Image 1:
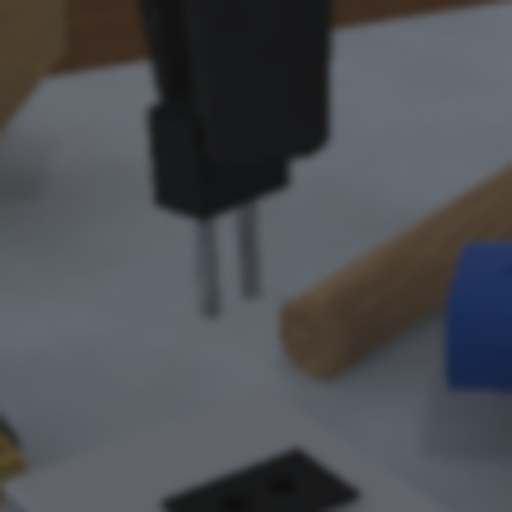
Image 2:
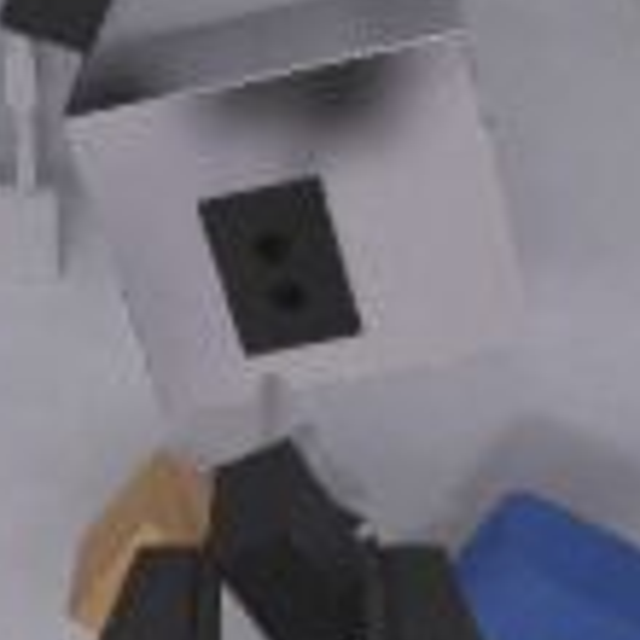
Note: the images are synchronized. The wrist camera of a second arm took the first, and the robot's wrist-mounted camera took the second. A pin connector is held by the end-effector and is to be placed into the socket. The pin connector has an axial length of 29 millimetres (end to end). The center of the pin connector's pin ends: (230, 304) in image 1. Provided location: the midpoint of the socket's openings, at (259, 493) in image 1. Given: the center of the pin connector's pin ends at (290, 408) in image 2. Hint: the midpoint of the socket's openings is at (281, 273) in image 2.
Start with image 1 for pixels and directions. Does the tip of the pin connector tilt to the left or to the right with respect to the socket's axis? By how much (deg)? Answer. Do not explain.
left, 2.2°
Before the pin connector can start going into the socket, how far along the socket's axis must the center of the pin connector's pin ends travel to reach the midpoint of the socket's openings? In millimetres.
30.2 mm
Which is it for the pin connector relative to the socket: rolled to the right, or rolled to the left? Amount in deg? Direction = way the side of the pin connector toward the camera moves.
right, 14.0°
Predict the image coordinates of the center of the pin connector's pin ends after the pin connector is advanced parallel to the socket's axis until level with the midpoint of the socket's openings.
(250, 489)
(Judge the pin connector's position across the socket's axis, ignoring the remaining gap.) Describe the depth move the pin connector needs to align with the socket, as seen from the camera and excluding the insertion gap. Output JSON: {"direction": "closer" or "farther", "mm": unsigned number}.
{"direction": "closer", "mm": 1.3}
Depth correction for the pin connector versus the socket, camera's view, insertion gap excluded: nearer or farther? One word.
nearer
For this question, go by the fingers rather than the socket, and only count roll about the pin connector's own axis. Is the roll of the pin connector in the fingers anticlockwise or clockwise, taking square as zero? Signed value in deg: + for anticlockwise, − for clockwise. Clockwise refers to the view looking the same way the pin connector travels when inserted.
28.3
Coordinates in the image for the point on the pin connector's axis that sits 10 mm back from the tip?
(226, 236)
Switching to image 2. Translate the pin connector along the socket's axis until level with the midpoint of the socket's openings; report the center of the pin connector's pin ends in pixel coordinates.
(293, 267)
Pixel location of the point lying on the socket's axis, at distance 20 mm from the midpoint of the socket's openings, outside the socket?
(278, 362)
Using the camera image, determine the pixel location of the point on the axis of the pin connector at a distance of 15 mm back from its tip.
(290, 501)
